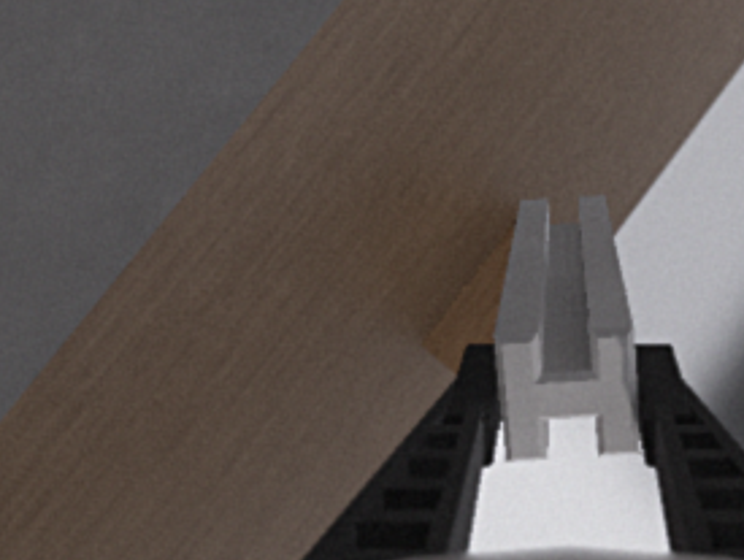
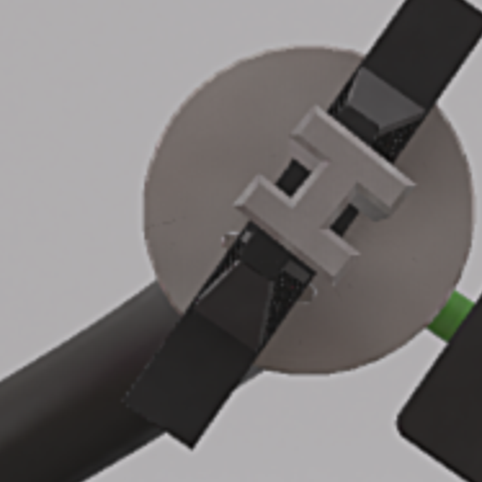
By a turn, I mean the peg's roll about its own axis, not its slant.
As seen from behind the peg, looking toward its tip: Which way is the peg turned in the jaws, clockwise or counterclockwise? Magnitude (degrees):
Counterclockwise, 4°
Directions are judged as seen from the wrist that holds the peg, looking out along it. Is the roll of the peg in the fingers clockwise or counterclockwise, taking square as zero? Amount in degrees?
Counterclockwise, 4°
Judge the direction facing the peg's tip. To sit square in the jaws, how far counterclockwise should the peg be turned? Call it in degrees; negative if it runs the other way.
4
